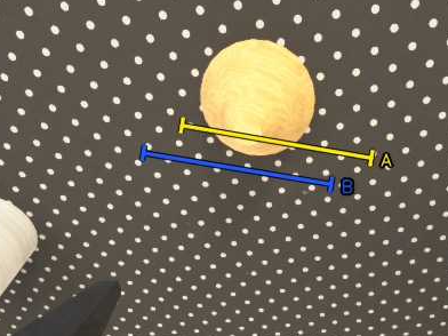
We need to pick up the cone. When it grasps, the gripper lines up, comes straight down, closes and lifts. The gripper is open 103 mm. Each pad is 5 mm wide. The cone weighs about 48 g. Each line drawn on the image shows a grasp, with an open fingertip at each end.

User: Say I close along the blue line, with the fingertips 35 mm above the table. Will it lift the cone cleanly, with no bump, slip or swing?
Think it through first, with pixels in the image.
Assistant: Open fingertips: (143, 153) and (331, 184)
Way in: clear.
Between the pads: nothing. They close 10 mm to the side of it.
Answer: No
